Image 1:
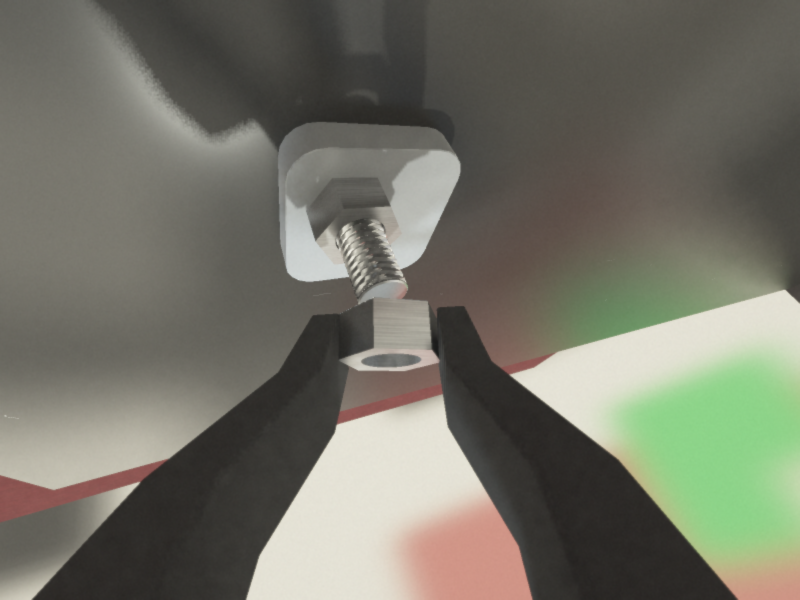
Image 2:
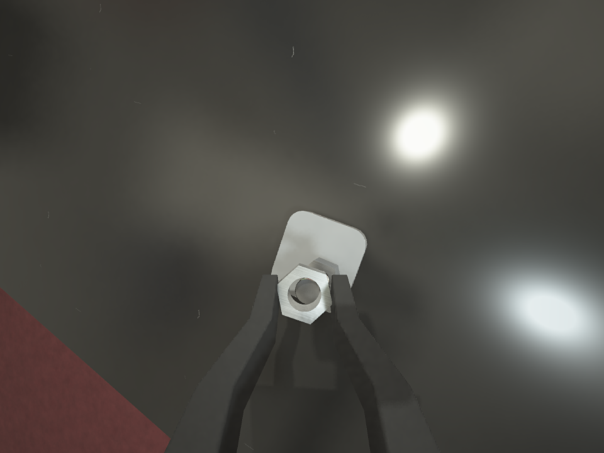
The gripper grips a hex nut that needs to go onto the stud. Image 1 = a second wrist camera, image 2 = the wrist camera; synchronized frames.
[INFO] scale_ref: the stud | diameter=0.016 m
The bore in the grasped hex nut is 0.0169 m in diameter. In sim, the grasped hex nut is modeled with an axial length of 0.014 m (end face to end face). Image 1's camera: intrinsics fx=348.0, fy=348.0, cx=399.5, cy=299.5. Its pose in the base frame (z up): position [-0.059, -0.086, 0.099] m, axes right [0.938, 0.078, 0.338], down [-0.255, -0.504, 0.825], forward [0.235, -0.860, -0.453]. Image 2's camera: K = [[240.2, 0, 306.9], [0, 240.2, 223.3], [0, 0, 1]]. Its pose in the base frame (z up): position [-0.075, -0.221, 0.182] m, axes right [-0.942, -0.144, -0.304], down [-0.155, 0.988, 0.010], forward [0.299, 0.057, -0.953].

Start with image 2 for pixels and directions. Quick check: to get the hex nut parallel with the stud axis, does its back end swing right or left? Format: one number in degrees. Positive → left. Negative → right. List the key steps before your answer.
Leading end at [304, 289]
10 mm back along its center line: [304, 293]
If it were straight, that would be at [298, 294]
The difference has a component of 5.6 px right
At about 1.83 px/mm, that's 5.6 / 1.83 = 3.1 mm
Its back end leans asin(3.1 / 10) = 18° that way, so its leading end points left
=> 18
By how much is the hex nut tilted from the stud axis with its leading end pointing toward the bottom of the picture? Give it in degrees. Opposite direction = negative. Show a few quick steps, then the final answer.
Leading end at [304, 289]
10 mm back along its center line: [304, 293]
If it were straight, that would be at [298, 294]
The difference has a component of 1.5 px toward the top of the picture
At about 1.93 px/mm, that's 1.5 / 1.93 = 0.8 mm
Its back end leans asin(0.8 / 10) = 5° that way, so its leading end points toward the bottom of the picture
=> 5
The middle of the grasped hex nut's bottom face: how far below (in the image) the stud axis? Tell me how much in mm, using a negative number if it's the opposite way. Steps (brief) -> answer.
Leading end at [304, 289], stud at [307, 291]
Gap along the axis ≈ 5.1 mm
Pushed straight on, it lands at [307, 286]
Its miss has a component of 4.9 px toward the top of the picture
Scale that way ≈ 1.72 px/mm
Offset = 4.9 / 1.72 = 2.8 mm
=> -2.8
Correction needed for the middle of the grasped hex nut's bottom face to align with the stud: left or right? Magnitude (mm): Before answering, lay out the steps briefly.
Leading end at [304, 289], stud at [307, 291]
Gap along the axis ≈ 5.1 mm
Pushed straight on, it lands at [307, 286]
Its miss has a component of 0.2 px right
Scale that way ≈ 1.65 px/mm
Offset = 0.2 / 1.65 = 0.1 mm
=> left, 0.1 mm
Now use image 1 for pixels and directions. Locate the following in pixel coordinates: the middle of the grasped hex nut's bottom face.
[389, 315]
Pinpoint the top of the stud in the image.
[383, 296]
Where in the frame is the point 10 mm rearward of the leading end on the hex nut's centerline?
[390, 348]
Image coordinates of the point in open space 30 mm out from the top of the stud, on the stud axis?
[421, 393]
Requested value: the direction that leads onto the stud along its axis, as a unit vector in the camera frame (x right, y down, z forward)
[-0.34, -0.82, 0.45]
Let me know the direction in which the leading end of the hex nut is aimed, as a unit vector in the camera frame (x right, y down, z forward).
[-0.04, -0.92, 0.39]
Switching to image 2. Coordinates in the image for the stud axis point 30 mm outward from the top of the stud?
[287, 309]
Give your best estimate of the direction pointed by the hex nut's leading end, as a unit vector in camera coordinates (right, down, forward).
[0.00, 0.07, 1.00]
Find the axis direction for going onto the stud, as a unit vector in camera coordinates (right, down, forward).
[0.30, -0.01, 0.95]
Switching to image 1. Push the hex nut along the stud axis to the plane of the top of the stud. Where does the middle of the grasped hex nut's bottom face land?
[384, 301]
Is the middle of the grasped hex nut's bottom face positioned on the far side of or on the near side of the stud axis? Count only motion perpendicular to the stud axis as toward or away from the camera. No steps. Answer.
far side
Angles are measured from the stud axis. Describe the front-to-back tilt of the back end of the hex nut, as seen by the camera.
Leaning away from the camera
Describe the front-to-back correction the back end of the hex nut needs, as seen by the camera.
Leaning toward the camera
